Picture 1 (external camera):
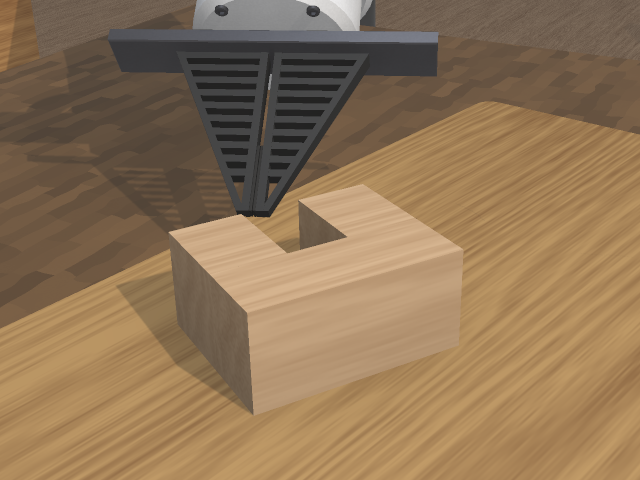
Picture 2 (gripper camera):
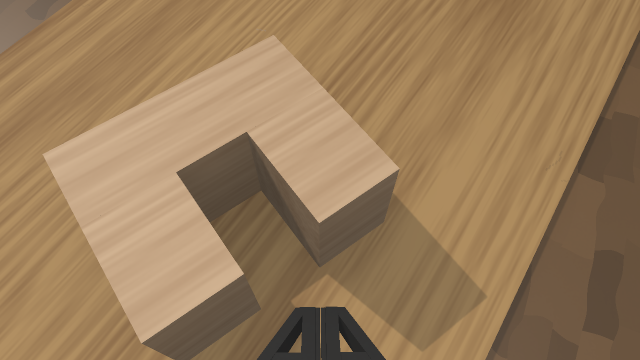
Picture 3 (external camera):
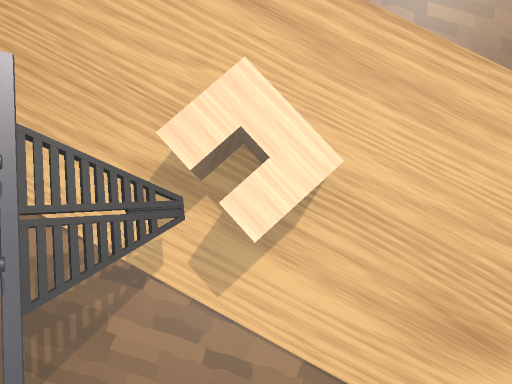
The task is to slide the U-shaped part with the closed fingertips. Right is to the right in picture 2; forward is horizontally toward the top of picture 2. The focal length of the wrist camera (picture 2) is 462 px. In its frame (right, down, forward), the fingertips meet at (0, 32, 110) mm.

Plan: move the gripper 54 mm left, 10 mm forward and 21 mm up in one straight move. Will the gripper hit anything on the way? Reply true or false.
true

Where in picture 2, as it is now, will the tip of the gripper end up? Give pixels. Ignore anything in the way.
(62, 243)

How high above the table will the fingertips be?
46 mm

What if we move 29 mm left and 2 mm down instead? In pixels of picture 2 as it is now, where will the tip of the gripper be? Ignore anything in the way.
(200, 316)
